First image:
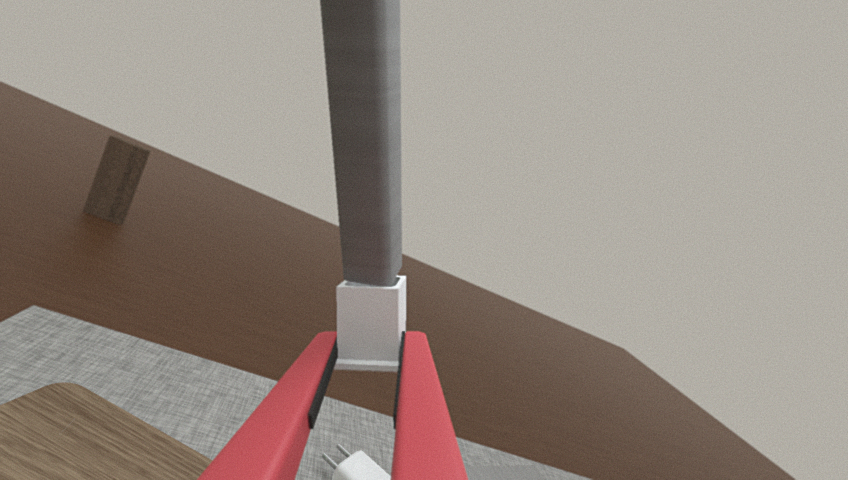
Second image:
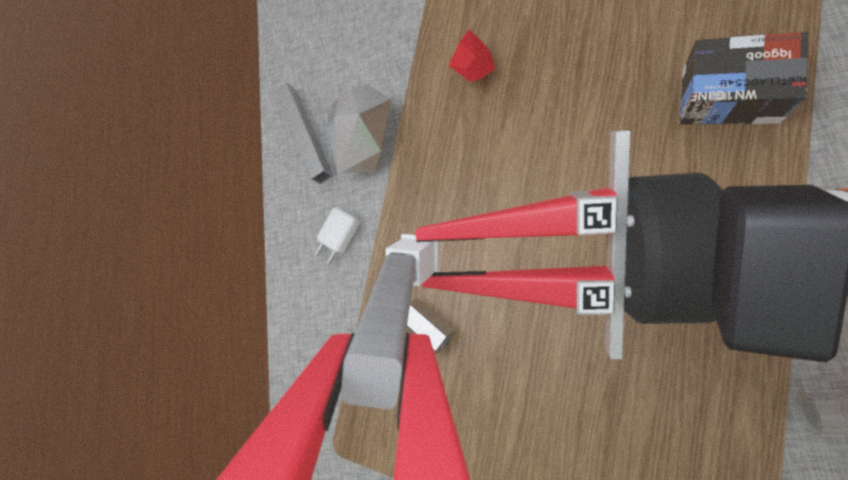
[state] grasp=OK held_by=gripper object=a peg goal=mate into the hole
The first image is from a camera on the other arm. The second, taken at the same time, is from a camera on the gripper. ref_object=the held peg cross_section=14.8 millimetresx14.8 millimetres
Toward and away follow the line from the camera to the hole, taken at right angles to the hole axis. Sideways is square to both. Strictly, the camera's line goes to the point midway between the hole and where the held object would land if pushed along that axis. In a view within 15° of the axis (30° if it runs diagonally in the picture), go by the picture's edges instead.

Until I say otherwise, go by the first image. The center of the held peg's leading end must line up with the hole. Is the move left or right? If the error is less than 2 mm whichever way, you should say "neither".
neither
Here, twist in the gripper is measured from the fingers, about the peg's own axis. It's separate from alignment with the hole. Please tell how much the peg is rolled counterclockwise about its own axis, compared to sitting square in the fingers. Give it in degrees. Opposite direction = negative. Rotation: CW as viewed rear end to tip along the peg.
-8.7
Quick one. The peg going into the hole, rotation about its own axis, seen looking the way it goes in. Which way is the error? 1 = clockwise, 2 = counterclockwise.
1
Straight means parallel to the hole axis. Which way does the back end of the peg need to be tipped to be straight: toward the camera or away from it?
The back end needs to be tipped away from the camera.
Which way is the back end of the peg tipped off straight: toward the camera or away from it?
The back end is tipped toward the camera.
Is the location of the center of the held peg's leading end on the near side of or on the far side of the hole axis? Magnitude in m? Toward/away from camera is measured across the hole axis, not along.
0.000 m
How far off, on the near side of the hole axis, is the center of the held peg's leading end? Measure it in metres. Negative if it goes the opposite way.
0.000
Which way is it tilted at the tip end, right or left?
right
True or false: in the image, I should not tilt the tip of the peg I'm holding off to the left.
False
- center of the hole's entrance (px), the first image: [373, 281]
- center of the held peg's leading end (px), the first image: [373, 270]
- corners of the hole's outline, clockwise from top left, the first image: [342, 285], [355, 275], [401, 276], [394, 287]
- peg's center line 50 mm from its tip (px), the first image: [365, 95]
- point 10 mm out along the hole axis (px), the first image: [373, 248]
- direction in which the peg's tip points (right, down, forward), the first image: [-0.02, 0.89, 0.46]
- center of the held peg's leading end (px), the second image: [399, 269]
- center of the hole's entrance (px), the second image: [402, 267]
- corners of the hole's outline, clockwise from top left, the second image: [388, 251], [416, 254], [417, 283], [389, 279]
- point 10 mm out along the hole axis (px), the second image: [393, 273]
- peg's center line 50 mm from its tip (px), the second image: [389, 310]
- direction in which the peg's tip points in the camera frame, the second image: [0.02, -0.23, 0.97]
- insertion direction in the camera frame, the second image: [0.37, -0.25, 0.89]
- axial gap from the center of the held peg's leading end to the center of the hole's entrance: 0.003 m
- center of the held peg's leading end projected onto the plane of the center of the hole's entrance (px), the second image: [402, 267]
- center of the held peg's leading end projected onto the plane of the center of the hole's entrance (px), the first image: [373, 281]
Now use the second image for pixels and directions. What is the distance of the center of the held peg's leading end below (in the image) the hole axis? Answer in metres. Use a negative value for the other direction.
0.000
